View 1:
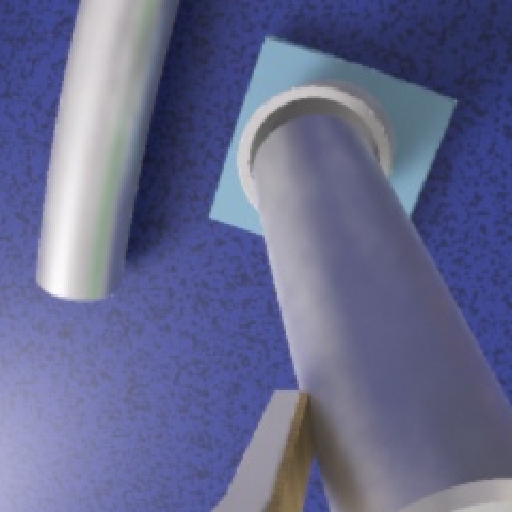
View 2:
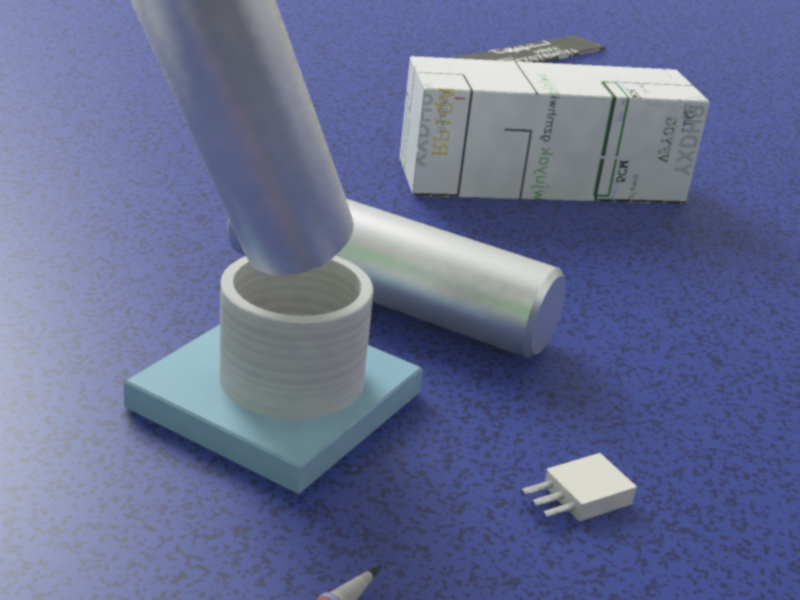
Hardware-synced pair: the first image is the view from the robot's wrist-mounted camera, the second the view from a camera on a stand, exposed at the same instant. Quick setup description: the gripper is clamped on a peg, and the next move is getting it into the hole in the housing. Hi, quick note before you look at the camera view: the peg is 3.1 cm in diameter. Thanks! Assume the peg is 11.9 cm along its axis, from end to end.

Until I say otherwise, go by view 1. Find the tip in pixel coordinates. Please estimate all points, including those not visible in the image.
(312, 167)

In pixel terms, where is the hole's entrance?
(313, 162)

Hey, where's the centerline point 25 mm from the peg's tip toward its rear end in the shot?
(329, 214)

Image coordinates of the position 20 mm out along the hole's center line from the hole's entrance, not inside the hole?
(301, 175)

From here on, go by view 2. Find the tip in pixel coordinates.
(301, 241)

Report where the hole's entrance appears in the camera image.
(297, 282)

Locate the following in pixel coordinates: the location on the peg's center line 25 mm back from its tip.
(272, 170)

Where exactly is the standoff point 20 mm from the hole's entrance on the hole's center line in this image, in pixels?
(301, 219)

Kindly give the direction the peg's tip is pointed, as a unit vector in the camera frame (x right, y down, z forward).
[0.24, 0.71, 0.66]

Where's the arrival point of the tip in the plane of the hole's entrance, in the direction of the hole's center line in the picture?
(298, 286)

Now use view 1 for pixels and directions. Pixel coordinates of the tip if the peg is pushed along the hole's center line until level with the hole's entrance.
(319, 159)

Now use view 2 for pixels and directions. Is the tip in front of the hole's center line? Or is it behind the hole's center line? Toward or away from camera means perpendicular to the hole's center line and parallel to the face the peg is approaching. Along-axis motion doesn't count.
in front

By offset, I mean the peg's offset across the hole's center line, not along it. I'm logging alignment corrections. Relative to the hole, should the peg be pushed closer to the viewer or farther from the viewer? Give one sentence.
It should be pushed farther from the viewer.

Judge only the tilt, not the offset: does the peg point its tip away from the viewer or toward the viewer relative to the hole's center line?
away

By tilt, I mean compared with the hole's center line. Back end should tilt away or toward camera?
away

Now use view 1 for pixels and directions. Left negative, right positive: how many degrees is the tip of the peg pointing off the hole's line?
-17°

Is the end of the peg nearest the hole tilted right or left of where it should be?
left
